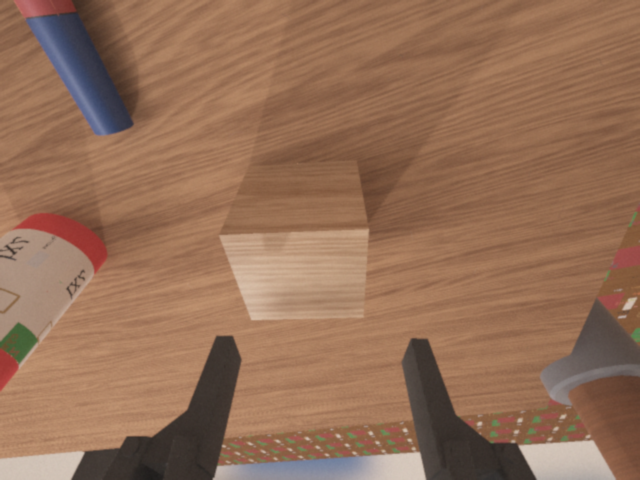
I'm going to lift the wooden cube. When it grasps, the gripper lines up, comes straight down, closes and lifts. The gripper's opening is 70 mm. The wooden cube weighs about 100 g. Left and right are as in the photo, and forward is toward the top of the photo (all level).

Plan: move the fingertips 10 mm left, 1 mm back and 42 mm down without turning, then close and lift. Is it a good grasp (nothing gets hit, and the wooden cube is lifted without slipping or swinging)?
Yes
